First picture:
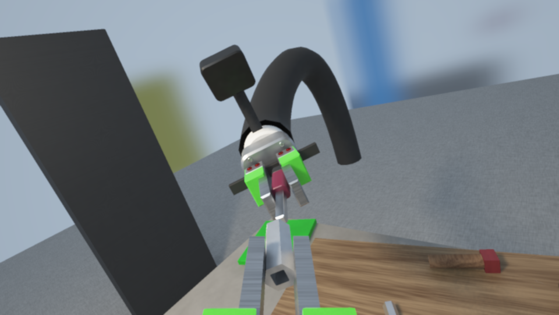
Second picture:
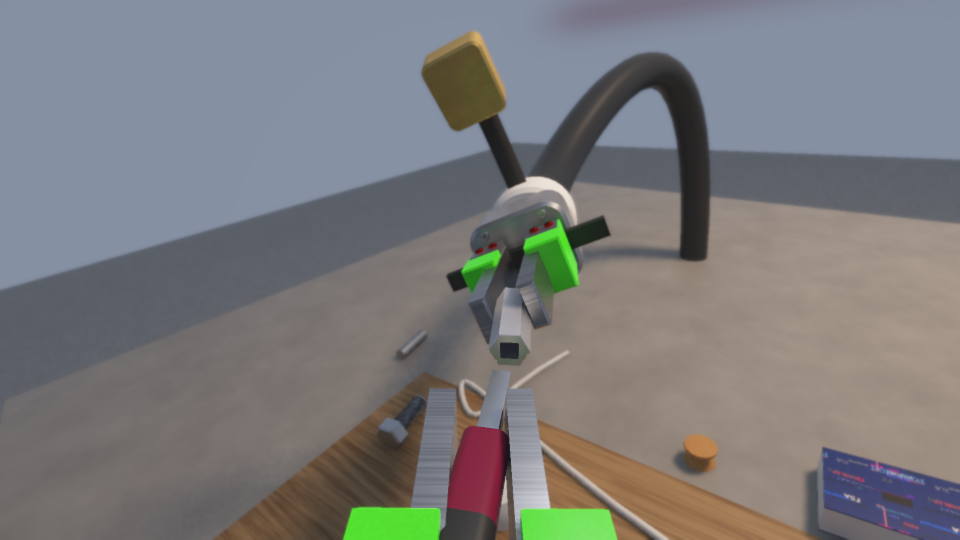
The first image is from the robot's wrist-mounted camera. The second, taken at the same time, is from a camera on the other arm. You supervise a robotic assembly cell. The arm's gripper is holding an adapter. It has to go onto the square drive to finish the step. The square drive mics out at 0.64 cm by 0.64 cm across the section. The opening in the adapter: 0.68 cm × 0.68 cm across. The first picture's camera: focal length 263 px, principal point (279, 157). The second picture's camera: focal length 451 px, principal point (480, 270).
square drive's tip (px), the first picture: (281, 220)
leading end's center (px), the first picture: (277, 229)
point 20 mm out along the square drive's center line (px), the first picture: (282, 243)
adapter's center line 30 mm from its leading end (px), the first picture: (279, 266)
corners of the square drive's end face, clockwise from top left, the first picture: (276, 219), (283, 216), (287, 222), (279, 225)
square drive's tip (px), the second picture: (501, 377)
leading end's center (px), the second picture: (509, 350)
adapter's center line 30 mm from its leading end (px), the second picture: (512, 309)
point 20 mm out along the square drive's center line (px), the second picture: (508, 347)
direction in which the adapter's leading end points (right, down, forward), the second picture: [-0.11, 0.40, -0.91]
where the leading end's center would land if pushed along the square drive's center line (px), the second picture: (505, 368)
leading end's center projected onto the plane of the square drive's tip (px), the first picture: (277, 217)

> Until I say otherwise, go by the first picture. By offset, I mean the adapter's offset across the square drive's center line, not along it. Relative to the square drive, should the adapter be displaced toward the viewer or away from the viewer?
Away from the viewer

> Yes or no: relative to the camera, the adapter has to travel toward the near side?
No

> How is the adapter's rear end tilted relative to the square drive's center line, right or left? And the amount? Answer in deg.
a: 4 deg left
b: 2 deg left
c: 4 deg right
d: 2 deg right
d

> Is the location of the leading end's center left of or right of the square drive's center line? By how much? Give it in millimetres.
left, 2 mm

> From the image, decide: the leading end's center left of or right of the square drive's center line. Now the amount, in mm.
left, 2 mm

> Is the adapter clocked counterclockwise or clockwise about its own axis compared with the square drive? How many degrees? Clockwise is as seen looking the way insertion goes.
clockwise, 1 deg

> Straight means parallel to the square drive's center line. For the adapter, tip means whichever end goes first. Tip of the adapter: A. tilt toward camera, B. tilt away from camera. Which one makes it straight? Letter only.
A
